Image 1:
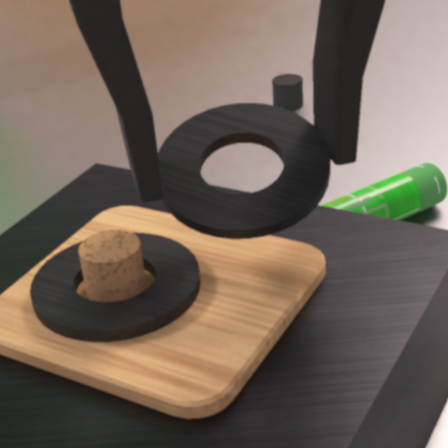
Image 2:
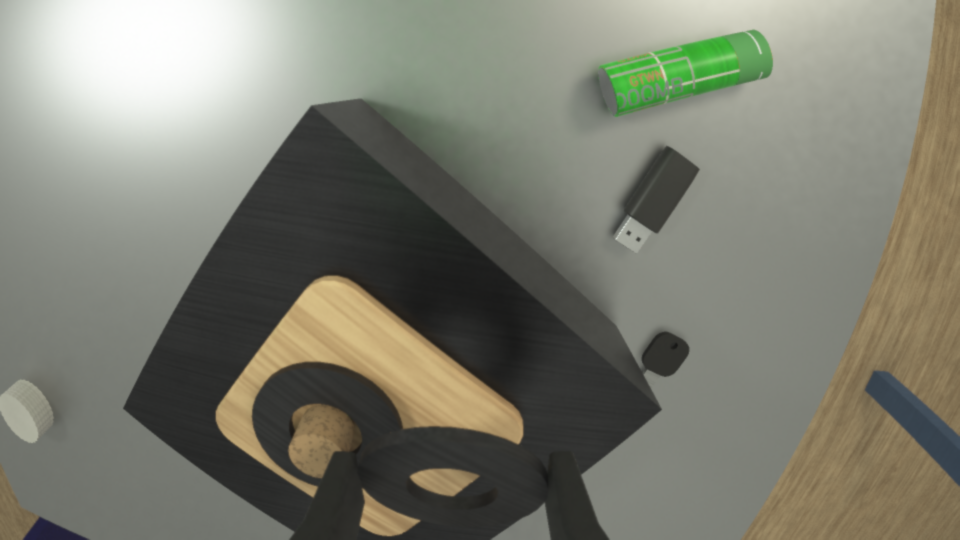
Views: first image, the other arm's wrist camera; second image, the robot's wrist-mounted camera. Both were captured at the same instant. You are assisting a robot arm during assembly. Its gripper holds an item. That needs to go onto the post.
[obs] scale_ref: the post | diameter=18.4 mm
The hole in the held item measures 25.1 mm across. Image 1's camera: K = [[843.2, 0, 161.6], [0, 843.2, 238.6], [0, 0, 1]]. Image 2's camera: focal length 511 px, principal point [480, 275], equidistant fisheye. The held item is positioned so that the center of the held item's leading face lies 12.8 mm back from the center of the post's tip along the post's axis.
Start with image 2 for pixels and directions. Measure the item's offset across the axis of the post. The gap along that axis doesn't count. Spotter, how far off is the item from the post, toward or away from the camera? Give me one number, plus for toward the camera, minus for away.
+17 mm

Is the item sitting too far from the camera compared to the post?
No

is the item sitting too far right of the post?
yes

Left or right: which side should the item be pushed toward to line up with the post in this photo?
left

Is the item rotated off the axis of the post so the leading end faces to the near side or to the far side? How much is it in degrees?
Near side, 19°
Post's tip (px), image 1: [109, 245]
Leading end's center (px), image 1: [242, 172]
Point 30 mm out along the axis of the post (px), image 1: [93, 155]
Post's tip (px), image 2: [316, 457]
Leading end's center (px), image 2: [453, 476]
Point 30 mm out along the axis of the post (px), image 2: [291, 527]
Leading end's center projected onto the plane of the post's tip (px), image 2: [454, 447]
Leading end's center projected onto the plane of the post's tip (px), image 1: [244, 209]

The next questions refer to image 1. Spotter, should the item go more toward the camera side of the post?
Yes

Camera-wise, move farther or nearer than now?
Nearer

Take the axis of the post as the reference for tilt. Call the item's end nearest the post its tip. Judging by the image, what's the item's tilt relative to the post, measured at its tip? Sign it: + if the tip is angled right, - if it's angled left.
2°

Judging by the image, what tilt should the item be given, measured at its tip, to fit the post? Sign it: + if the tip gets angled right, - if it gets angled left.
-2°
